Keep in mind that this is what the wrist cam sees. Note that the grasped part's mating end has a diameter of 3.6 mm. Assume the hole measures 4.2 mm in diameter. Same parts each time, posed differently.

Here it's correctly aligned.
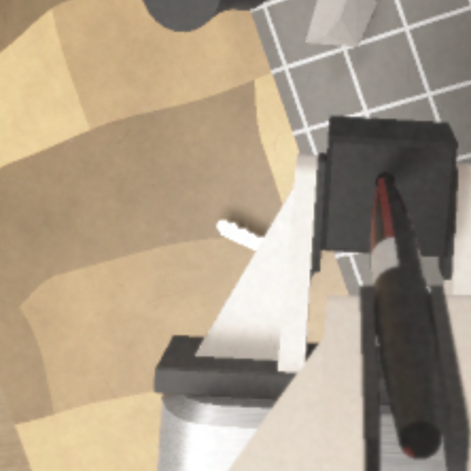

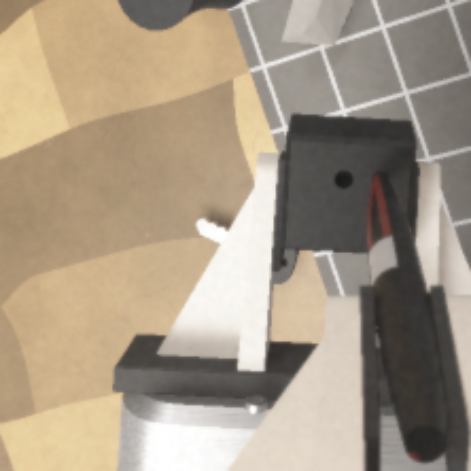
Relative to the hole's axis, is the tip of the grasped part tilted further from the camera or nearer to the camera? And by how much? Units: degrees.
1 deg nearer
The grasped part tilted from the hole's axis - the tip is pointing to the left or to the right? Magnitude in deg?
1 deg left
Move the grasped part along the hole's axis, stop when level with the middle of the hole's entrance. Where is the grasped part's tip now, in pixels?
(379, 178)

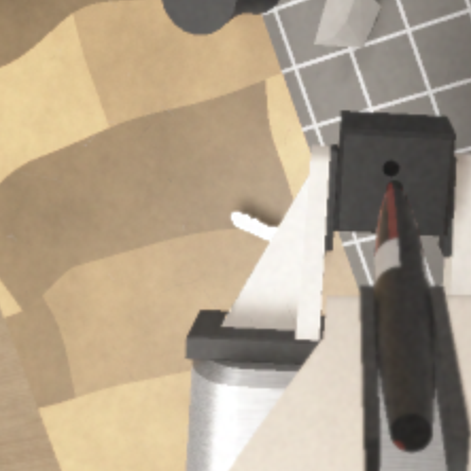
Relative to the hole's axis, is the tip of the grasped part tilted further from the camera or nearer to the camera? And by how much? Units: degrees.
2 deg further
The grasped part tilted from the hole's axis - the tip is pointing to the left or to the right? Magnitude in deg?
2 deg right
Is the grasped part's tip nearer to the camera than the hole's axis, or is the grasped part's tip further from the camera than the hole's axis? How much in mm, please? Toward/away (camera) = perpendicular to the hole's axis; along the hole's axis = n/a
2.9 mm nearer
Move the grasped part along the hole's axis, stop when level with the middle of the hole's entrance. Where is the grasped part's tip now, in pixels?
(389, 157)

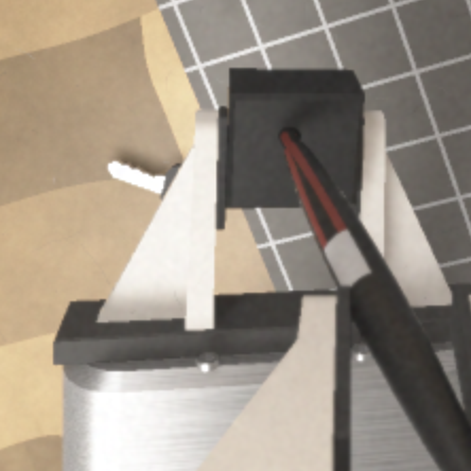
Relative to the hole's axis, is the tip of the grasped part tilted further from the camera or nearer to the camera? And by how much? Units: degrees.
12 deg nearer
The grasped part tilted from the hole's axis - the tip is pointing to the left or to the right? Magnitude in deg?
11 deg left
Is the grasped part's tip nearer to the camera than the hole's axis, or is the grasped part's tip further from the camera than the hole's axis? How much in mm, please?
1.9 mm nearer
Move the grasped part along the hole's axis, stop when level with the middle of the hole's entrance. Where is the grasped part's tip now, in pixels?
(285, 129)

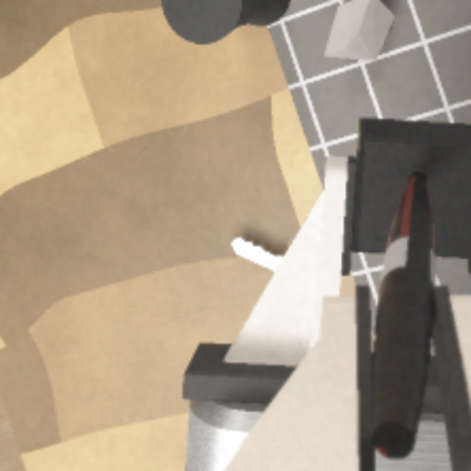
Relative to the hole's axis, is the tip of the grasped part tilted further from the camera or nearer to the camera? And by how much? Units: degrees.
1 deg nearer
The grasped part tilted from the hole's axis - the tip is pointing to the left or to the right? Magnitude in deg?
8 deg right
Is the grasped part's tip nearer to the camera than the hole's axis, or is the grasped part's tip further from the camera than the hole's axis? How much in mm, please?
0.1 mm nearer
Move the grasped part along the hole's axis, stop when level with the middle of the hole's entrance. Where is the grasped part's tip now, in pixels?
(417, 180)
